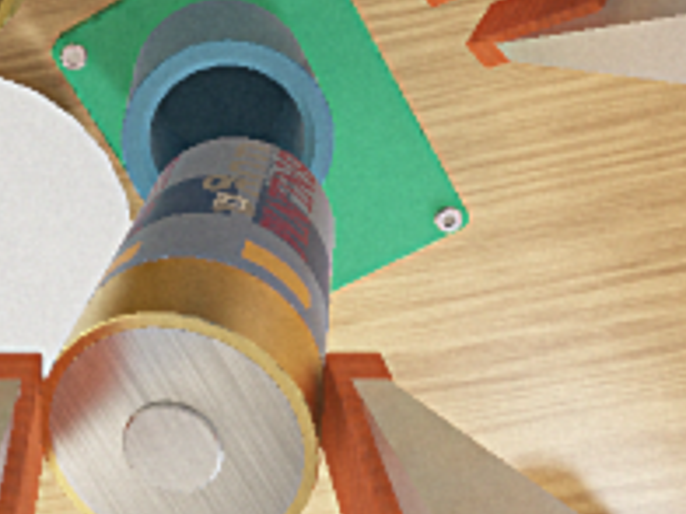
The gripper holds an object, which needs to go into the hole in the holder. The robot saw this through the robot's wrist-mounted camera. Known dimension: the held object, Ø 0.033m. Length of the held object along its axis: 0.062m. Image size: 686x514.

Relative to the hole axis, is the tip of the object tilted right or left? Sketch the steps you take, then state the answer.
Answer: Tip at (238, 225)
50 mm back along its center line: (189, 388)
If it were straight, that would be at (259, 396)
The difference has a component of 68.1 px left
At about 8.01 px/mm, that's 68.1 / 8.01 = 8.5 mm
Its tail end leans asin(8.5 / 50) = 10° that way, so its tip points right
Final answer: right
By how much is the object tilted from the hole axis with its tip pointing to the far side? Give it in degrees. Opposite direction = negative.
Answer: 2
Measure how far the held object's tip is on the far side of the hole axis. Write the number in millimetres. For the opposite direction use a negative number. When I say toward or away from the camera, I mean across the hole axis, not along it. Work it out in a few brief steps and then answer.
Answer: Tip at (238, 225), hole at (227, 142)
Gap along the axis ≈ 36.2 mm
Pushed straight in, it lands at (230, 153)
Its miss has a component of 10.9 px to the far side
Scale that way ≈ 4.38 px/mm
Offset = 10.9 / 4.38 = 2.5 mm
Final answer: 2.5
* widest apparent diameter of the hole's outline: 158 px
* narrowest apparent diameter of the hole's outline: 147 px
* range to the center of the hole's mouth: 19.7 cm
